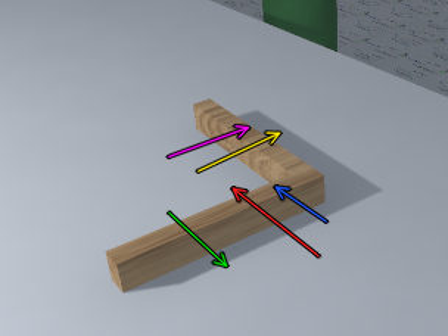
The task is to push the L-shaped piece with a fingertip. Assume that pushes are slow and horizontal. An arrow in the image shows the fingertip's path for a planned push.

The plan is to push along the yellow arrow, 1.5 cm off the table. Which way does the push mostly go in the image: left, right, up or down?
right

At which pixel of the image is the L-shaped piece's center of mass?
(236, 184)

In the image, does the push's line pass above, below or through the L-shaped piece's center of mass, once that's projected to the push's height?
Above it

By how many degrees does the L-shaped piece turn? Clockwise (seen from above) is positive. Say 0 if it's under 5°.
15
